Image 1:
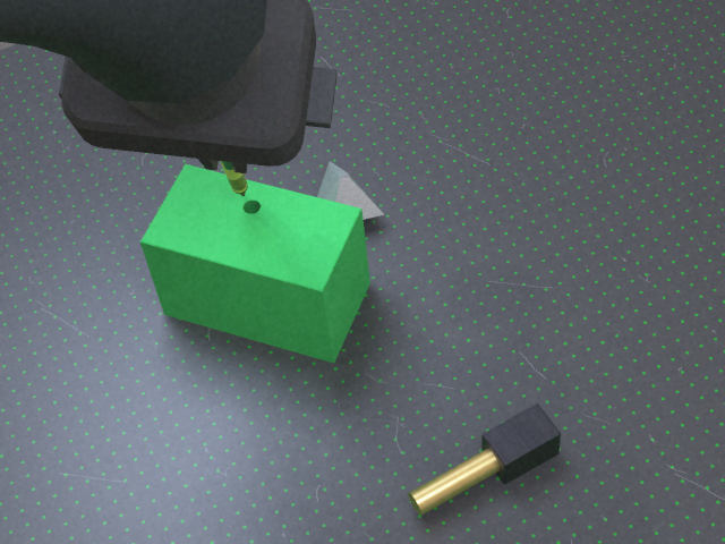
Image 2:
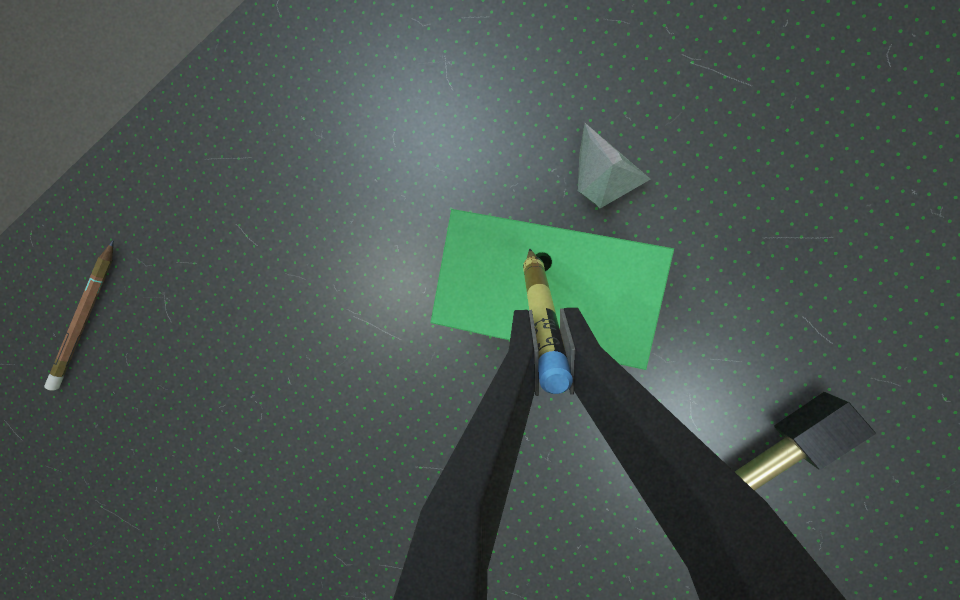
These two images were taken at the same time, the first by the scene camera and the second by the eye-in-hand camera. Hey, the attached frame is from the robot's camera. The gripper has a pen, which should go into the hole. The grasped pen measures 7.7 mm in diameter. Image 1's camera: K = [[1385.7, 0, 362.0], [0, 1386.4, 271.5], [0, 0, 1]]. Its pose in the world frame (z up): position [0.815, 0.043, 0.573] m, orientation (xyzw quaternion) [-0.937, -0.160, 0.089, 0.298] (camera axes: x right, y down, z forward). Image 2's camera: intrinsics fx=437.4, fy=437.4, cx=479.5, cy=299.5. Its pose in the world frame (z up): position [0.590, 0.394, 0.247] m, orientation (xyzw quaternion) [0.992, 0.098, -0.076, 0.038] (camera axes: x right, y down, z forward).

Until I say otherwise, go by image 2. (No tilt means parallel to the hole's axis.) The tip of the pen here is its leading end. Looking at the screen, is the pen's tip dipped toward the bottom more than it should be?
No

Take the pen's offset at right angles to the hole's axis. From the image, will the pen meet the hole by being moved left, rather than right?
No

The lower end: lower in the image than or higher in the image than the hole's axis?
Higher

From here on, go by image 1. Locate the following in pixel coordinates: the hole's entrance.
(251, 206)

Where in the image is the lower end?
(243, 195)

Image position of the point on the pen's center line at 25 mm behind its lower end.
(238, 182)

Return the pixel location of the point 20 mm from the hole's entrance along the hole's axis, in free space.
(246, 179)

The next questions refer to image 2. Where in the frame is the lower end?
(530, 249)

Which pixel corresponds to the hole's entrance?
(541, 262)

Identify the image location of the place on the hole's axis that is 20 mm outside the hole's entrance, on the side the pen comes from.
(541, 260)

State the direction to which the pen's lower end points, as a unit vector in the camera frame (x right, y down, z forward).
[0.03, -0.45, 0.89]

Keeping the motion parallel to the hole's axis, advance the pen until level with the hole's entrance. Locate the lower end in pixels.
(530, 249)

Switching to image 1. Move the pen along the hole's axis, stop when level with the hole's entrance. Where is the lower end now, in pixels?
(244, 197)

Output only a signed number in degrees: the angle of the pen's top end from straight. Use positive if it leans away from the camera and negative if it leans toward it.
-24
